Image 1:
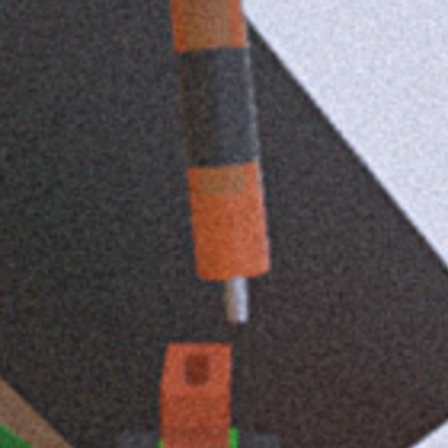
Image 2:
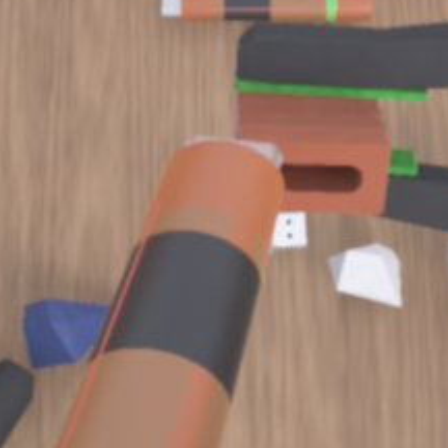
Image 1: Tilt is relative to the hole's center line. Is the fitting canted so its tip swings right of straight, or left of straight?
Right
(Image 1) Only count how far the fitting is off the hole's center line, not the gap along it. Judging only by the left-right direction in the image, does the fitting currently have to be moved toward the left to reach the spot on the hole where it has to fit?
Yes
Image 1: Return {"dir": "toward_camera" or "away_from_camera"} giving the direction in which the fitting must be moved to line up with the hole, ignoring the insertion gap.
{"dir": "toward_camera"}
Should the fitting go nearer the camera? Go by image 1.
Yes
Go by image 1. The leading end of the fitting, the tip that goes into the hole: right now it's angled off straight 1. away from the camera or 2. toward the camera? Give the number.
2
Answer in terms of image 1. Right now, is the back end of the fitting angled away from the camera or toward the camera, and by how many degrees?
Away from the camera, 10 degrees
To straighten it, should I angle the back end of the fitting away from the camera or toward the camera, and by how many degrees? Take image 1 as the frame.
Toward the camera, 10 degrees
